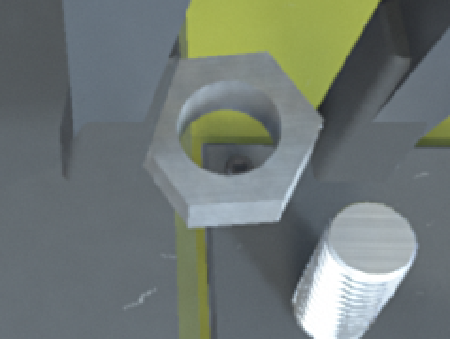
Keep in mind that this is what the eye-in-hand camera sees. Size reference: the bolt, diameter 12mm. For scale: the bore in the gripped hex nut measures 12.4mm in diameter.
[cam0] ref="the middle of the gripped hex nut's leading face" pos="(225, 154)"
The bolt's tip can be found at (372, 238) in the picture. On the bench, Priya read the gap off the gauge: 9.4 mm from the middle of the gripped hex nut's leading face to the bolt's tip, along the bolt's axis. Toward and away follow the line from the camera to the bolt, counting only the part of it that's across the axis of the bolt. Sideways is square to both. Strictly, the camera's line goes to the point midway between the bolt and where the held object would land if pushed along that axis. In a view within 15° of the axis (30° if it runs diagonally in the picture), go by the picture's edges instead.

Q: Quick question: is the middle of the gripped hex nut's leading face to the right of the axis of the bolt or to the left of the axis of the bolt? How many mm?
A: 21.3 mm left
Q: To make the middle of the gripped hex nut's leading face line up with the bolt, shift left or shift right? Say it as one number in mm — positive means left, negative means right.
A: -21.3
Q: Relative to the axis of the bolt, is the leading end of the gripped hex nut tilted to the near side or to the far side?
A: far side
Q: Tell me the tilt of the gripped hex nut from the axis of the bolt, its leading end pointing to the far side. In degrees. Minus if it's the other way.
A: +12
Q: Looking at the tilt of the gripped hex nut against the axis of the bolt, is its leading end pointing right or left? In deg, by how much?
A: 1 deg right
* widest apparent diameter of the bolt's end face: 92 px
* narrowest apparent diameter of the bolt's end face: 75 px
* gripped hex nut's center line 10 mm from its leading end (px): (228, 128)
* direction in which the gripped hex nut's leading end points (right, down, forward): [0.20, 0.28, 0.94]
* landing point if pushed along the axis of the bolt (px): (216, 188)
